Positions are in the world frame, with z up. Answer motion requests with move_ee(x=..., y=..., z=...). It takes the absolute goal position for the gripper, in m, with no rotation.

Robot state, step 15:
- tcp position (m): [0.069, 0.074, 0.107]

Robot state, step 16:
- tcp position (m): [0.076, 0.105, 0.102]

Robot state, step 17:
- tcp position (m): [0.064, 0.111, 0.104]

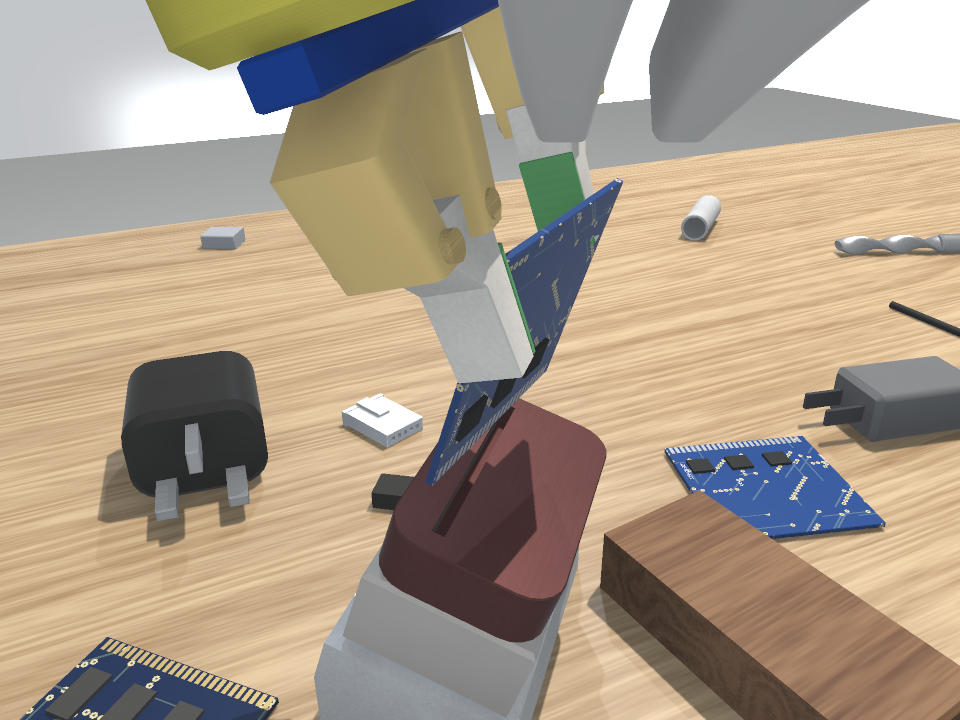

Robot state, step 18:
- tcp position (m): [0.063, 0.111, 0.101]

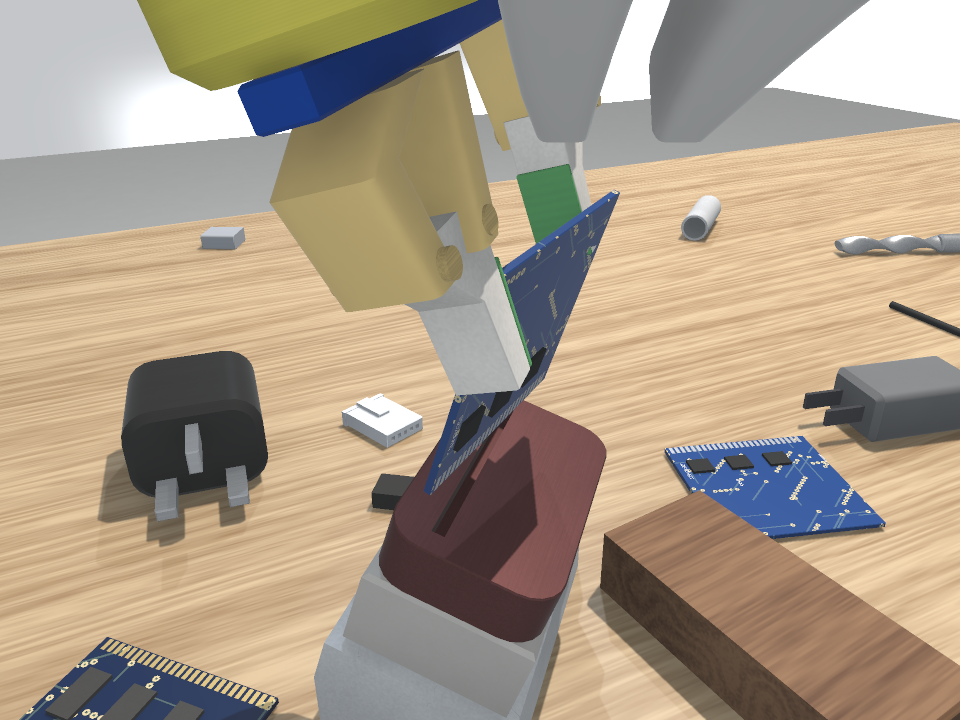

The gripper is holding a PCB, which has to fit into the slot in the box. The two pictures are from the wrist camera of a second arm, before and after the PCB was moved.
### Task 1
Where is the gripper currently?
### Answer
[0.063, 0.111, 0.101]
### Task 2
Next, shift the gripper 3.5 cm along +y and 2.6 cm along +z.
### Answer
move_ee(x=0.063, y=0.146, z=0.127)
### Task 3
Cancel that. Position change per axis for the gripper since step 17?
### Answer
[-0.001, 0.000, -0.003]
